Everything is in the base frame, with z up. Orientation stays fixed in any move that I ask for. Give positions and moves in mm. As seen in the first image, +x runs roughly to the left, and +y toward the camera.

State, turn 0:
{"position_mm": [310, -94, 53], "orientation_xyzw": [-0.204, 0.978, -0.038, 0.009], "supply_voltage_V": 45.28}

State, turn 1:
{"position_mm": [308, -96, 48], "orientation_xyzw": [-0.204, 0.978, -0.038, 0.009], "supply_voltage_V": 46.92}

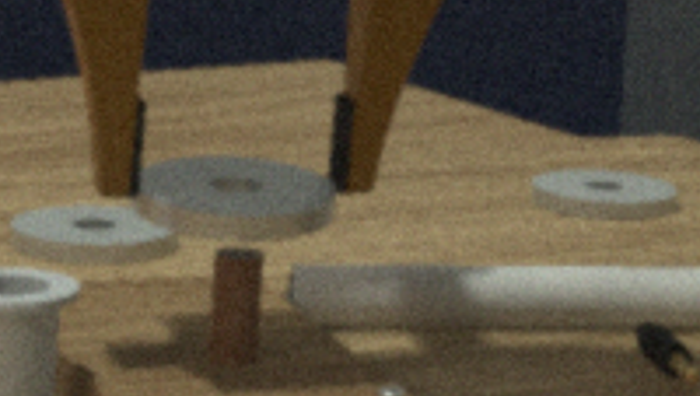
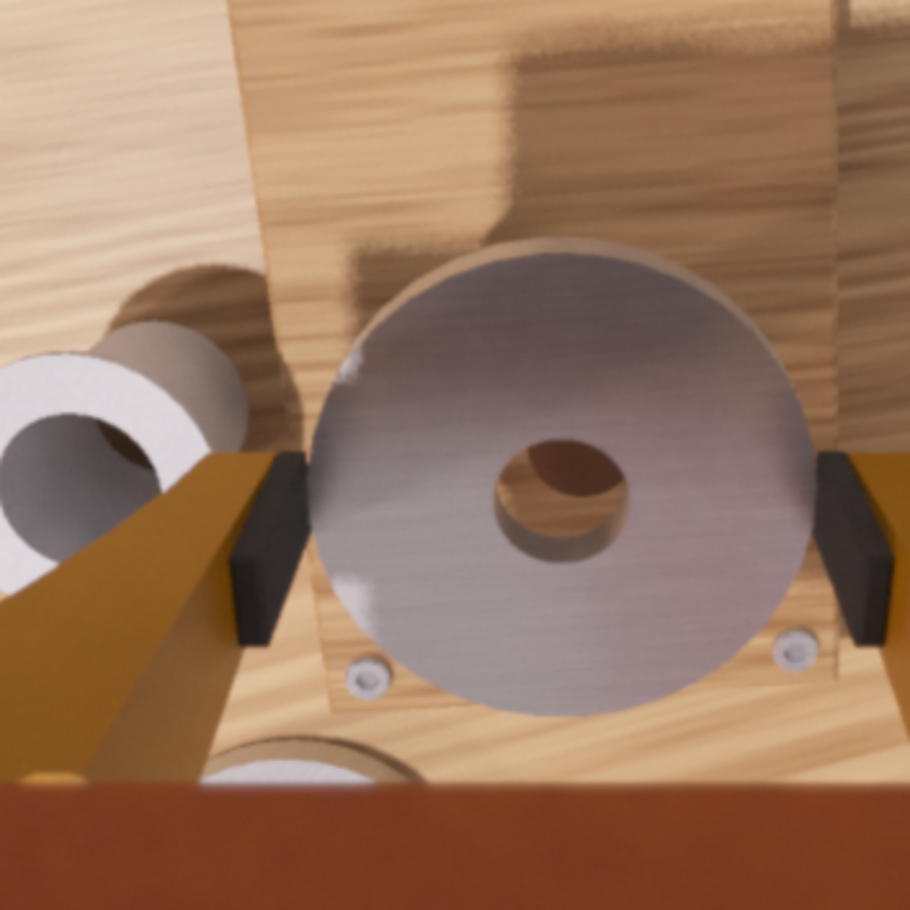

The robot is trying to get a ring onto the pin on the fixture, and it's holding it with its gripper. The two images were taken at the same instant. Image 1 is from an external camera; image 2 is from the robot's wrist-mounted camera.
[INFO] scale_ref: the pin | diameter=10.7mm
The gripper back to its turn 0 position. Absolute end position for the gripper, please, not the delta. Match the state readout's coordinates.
[310, -94, 53]
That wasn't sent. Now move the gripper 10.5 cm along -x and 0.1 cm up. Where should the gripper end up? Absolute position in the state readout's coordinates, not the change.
[203, -96, 49]
